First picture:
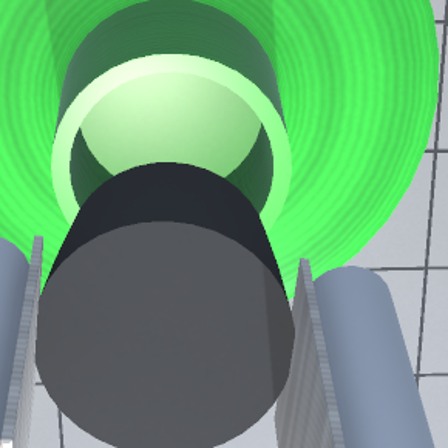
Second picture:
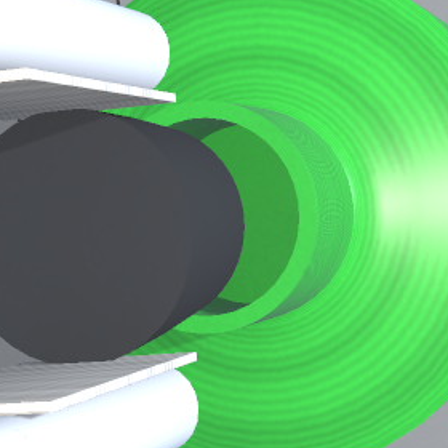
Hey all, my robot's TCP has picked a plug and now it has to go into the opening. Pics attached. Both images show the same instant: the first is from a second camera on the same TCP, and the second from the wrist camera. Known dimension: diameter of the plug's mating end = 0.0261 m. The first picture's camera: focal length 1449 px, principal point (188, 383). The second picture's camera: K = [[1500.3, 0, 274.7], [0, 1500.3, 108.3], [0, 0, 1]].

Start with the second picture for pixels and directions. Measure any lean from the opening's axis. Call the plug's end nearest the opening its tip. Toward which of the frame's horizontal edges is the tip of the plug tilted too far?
Toward the top edge
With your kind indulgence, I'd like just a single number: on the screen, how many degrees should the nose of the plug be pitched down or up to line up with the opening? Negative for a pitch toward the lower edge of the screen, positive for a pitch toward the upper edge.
-2°
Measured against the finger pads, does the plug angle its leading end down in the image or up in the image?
up
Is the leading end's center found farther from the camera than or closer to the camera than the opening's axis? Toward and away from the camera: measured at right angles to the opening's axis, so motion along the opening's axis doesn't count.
closer
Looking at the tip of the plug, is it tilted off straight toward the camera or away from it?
Toward
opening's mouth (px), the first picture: (171, 170)
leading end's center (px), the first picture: (168, 257)
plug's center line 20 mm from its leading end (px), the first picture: (164, 334)
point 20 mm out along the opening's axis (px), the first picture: (173, 237)
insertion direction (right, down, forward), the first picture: [-0.02, -0.53, 0.85]
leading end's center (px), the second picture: (151, 224)
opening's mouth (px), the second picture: (203, 216)
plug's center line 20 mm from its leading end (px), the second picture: (79, 235)
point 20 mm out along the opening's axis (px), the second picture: (152, 220)
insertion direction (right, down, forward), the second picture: [0.27, 0.05, 0.96]
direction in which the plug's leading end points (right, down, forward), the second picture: [0.31, 0.01, 0.95]
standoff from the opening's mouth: 23.4 mm
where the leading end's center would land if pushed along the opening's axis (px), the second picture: (210, 219)
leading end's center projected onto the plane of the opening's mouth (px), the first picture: (167, 177)
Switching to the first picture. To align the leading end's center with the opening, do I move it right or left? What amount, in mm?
right, 0.6 mm
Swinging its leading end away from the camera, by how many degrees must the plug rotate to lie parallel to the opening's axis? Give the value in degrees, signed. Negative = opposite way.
-3
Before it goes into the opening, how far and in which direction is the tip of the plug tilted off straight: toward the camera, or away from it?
3° away from the camera
